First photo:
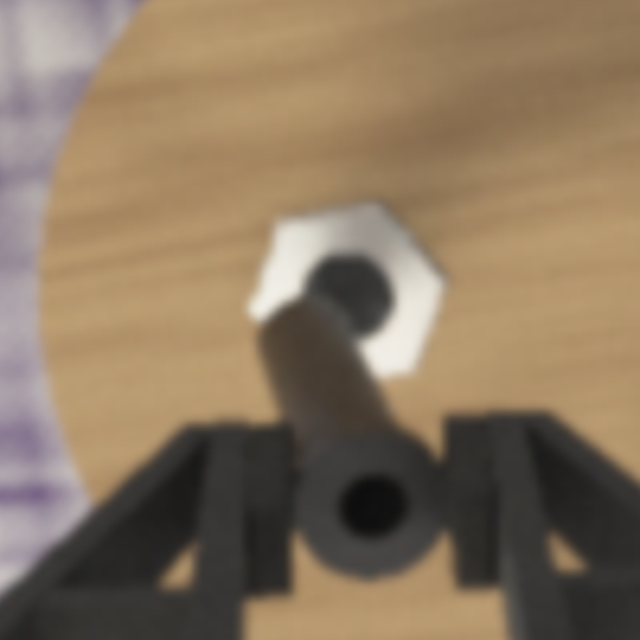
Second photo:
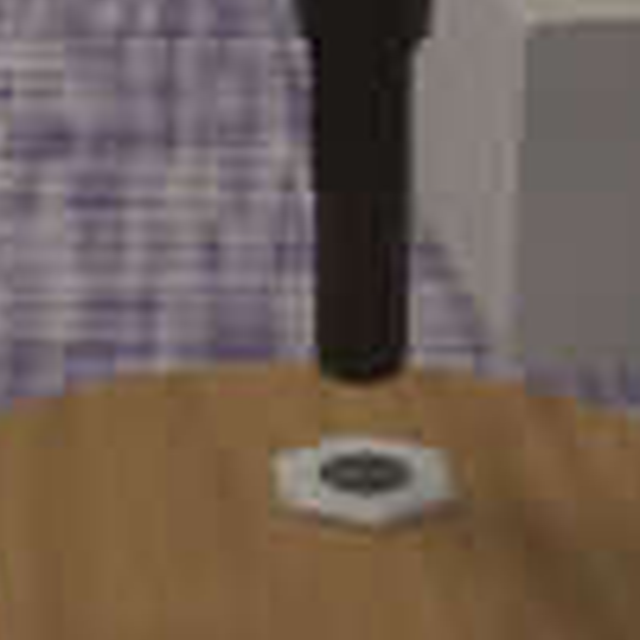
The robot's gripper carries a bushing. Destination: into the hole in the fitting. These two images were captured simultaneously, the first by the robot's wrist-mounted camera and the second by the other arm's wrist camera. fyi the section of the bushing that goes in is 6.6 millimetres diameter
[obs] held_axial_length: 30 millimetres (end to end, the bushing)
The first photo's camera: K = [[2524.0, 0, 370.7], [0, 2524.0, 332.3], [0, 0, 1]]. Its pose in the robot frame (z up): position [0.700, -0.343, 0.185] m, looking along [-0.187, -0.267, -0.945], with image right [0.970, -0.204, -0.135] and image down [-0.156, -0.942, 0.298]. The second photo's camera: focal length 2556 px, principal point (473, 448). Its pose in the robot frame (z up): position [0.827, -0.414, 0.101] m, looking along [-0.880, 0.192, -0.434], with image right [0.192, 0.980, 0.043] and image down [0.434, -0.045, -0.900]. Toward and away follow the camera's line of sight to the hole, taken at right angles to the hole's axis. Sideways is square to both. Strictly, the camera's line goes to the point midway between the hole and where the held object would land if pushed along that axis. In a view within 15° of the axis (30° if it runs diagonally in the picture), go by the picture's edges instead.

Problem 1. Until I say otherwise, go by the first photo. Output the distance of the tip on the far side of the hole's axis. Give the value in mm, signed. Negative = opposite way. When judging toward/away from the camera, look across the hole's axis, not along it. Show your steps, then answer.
The first photo: tip at (305, 342), hole at (347, 298)
The second photo: tip at (361, 355), hole at (365, 473)
Let g be the gap along the axis, d the offset away from the first photo's camera, and s the offset to the right in the first photo
s ≈ -1.1 mm
In the first photo it looks 3.8 mm out along the axis: 0.32 g + 0.95 d + 0.01 s = 3.8
In the second photo it looks 8.3 mm out along the axis: 0.9 g + 0.21 d - 0.39 s = 8.3
Solving: g = 8.5 mm, d = 1.2 mm
So: 1.2

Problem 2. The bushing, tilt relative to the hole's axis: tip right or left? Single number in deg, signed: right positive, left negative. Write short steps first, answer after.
Tip at (305, 342)
20 mm back along its center line: (348, 447)
If it were straight, that would be at (250, 445)
The difference has a component of 87.5 px right
At about 17.14 px/mm, that's 87.5 / 17.14 = 5.1 mm
Its back end leans asin(5.1 / 20) = 15° that way, so its tip points left
So: -15

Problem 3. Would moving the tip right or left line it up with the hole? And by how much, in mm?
1.1 mm right
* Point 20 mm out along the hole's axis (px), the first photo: (300, 391)
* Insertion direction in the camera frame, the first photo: [0.13, -0.30, 0.95]
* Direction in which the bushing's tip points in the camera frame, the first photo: [-0.15, -0.30, 0.94]
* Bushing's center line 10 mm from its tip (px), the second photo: (362, 241)
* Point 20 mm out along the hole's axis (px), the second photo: (372, 208)
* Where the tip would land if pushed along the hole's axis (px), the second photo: (358, 463)
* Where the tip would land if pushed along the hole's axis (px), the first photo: (325, 305)
